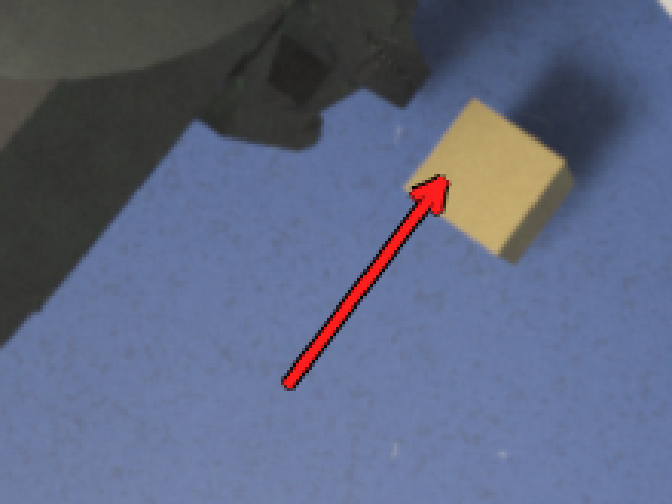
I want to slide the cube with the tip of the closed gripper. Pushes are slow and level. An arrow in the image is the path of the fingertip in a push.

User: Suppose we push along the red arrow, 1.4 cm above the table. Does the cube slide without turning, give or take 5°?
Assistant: No.

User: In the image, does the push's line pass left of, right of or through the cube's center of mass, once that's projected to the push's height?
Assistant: Left of it

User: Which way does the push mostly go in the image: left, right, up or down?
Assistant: up

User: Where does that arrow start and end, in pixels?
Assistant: From (288, 383) to (441, 182)
